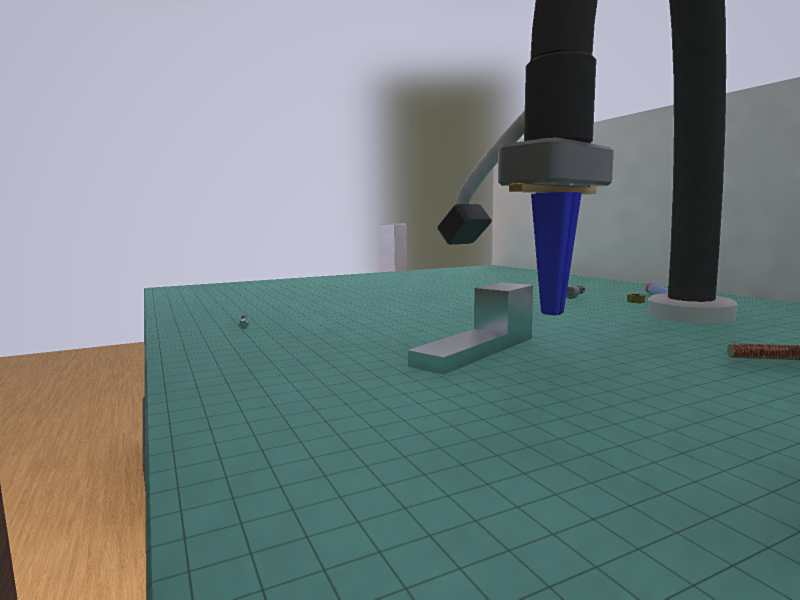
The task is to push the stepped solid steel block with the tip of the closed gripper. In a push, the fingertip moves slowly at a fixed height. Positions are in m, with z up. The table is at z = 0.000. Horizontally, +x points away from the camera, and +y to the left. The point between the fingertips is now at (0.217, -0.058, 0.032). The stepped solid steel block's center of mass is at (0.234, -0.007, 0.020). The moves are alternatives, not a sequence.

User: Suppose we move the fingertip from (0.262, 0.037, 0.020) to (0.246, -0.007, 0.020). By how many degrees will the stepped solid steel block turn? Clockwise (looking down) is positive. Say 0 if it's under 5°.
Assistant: 15

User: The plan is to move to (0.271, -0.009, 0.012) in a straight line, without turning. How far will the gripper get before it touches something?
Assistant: About 0.024 m

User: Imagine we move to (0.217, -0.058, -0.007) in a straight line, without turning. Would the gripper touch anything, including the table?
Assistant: Yes

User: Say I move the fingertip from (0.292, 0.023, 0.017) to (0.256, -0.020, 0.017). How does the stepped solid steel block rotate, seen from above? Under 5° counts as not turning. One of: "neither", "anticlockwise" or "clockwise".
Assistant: clockwise

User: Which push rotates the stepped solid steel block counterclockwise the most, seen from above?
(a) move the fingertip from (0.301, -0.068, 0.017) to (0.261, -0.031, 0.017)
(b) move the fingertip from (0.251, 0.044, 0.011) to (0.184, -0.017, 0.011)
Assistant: (b)

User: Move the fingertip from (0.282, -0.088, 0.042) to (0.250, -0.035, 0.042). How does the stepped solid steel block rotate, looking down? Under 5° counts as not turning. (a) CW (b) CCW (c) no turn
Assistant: c
